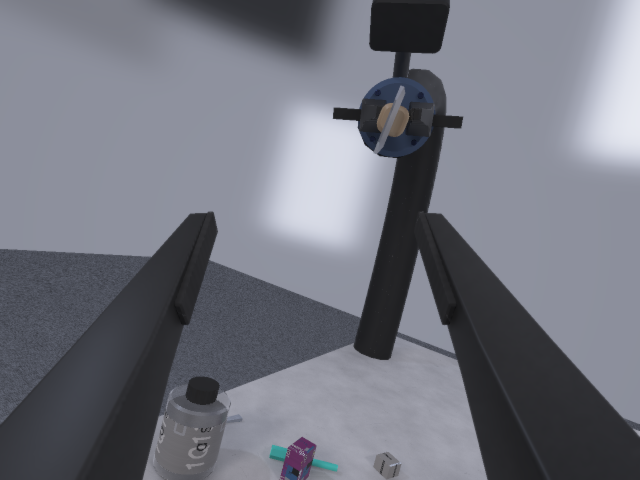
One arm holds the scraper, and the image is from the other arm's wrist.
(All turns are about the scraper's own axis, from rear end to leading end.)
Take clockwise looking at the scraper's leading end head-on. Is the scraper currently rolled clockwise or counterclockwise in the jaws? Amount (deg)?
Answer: Clockwise, 16°

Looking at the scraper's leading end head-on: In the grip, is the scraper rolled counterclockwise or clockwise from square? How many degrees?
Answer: Clockwise, 16°
